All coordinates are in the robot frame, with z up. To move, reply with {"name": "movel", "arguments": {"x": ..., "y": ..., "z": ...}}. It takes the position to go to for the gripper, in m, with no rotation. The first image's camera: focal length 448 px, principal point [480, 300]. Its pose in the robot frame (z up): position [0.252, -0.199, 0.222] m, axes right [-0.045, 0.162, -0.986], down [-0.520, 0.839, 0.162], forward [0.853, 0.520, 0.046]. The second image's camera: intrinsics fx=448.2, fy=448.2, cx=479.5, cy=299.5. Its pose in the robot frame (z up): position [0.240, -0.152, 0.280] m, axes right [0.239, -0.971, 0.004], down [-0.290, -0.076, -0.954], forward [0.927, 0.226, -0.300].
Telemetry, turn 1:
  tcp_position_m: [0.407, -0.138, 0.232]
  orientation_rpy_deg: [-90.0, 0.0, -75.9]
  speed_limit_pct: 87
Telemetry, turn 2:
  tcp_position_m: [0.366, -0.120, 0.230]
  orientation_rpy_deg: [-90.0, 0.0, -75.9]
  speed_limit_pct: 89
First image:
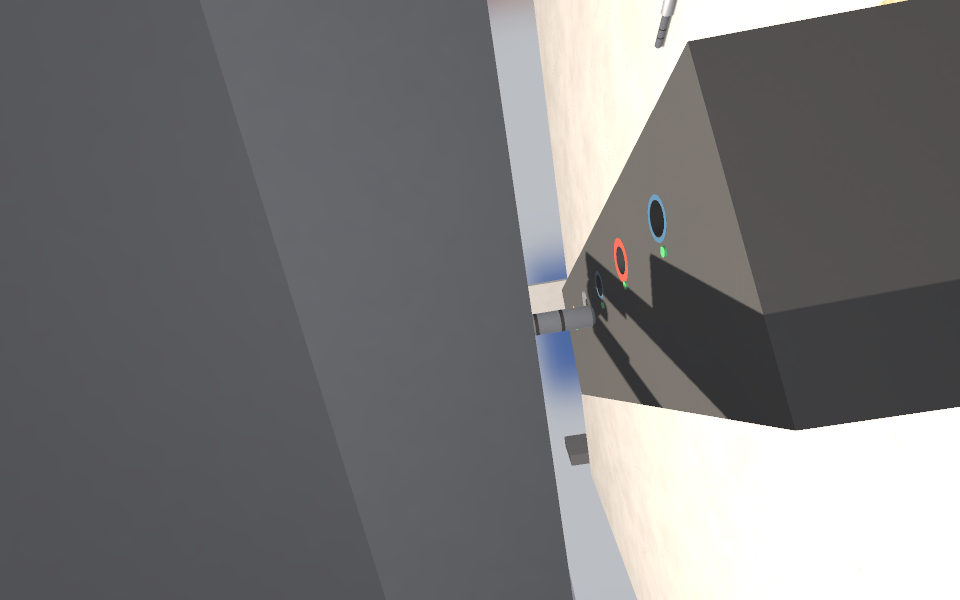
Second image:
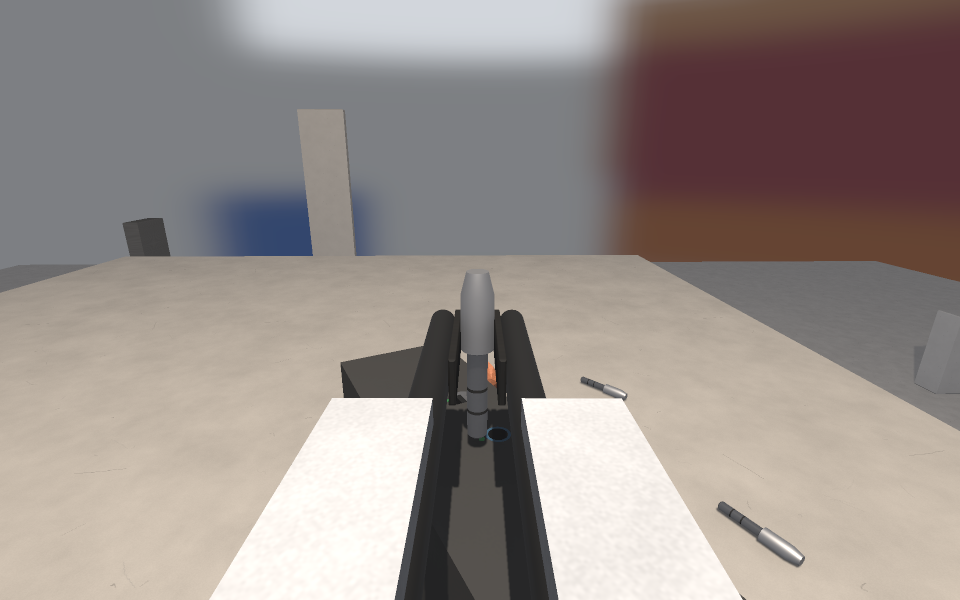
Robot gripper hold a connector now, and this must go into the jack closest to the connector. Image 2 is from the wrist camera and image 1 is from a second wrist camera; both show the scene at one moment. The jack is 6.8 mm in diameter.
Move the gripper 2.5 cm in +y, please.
{"name": "movel", "arguments": {"x": 0.366, "y": -0.095, "z": 0.230}}
